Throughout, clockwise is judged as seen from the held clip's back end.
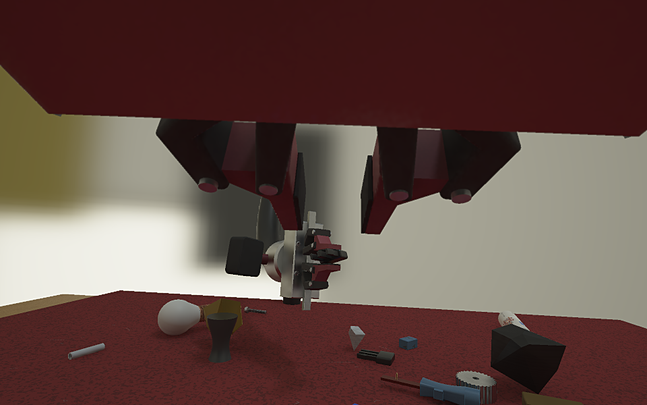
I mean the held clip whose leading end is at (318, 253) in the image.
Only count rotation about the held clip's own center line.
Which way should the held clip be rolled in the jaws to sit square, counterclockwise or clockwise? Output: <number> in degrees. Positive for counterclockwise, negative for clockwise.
+17
